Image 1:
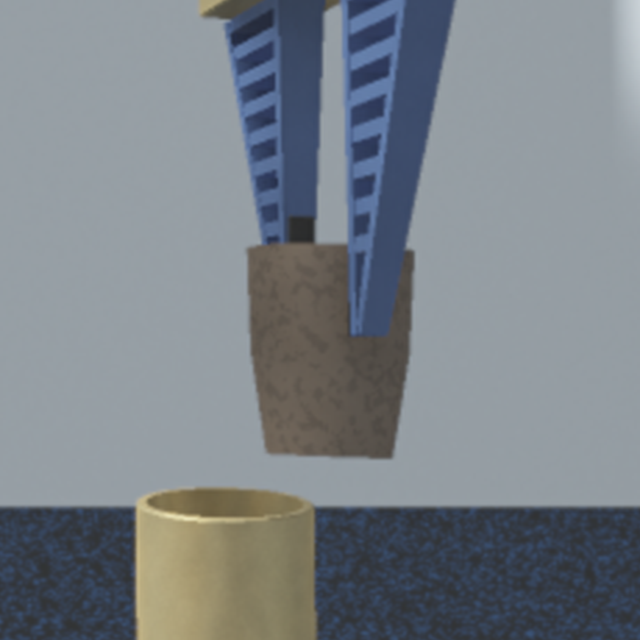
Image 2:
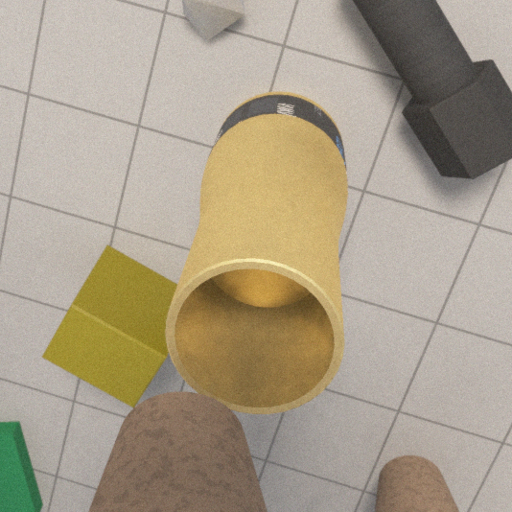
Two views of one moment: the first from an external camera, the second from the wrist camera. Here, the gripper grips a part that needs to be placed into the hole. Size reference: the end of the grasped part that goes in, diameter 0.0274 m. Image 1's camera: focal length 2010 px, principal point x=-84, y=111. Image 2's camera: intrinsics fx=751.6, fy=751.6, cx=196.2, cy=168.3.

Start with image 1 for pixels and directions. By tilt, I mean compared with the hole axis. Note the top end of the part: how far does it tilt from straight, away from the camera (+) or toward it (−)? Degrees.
8.6°

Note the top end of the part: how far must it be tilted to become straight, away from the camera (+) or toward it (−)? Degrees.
-8.6°

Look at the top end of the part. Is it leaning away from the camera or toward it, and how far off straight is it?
Away from the camera, 8.6 degrees

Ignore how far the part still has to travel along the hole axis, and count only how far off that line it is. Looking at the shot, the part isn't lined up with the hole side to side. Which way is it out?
Right

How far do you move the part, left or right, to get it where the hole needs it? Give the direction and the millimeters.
18.1 mm left

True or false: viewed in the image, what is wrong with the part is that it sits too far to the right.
True

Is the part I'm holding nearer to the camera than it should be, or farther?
It's nearer than it should be.
